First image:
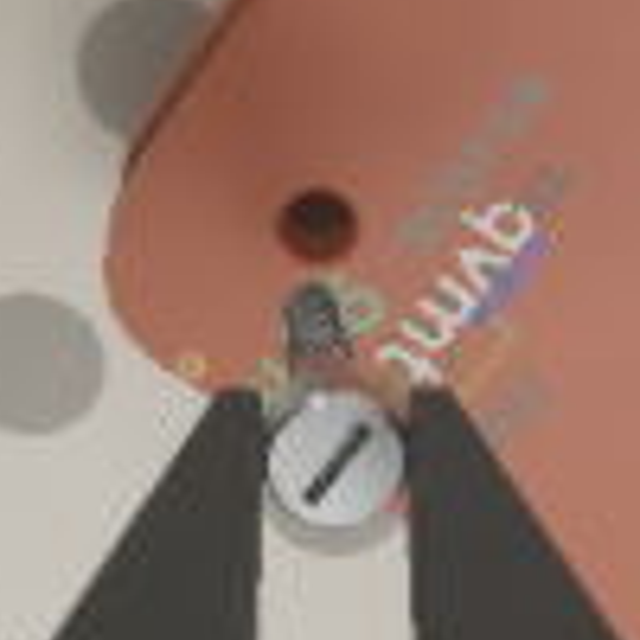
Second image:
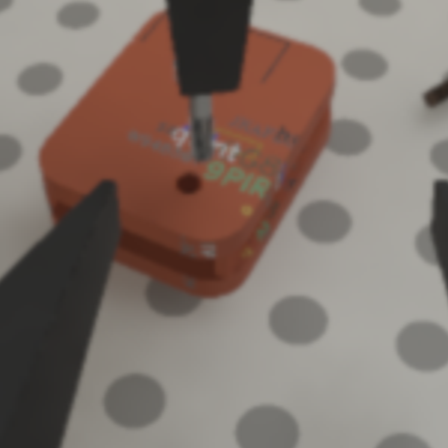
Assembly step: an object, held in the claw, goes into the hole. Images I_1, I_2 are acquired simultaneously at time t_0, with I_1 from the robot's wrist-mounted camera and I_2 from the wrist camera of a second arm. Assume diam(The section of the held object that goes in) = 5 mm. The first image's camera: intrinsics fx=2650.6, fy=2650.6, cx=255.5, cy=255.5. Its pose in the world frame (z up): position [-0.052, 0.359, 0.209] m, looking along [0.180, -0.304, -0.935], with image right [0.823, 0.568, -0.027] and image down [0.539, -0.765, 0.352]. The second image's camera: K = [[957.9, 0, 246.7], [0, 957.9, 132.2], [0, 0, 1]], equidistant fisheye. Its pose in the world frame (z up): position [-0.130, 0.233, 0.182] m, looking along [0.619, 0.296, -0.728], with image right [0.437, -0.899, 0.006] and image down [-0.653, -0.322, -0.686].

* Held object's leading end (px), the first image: (314, 312)
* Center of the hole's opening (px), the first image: (317, 228)
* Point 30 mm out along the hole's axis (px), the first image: (315, 388)
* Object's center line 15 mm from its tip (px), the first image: (326, 394)
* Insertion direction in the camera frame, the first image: [0.03, -0.35, 0.94]
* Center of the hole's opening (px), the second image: (188, 182)
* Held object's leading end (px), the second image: (202, 155)
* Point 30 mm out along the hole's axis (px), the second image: (182, 83)
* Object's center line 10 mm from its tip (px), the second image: (201, 120)
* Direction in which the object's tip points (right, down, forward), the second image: [0.01, 0.73, 0.69]
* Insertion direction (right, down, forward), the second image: [-0.01, 0.69, 0.73]
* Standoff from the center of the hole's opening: 8.5 mm
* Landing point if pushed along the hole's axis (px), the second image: (204, 181)
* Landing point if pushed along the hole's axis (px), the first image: (315, 270)
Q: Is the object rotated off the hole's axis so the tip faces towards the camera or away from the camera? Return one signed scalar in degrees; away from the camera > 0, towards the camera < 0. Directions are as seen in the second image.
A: -3
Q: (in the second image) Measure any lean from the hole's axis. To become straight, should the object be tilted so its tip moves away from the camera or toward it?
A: It should be tilted so its tip moves away from the camera.
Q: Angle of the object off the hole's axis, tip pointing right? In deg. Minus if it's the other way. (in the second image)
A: 0
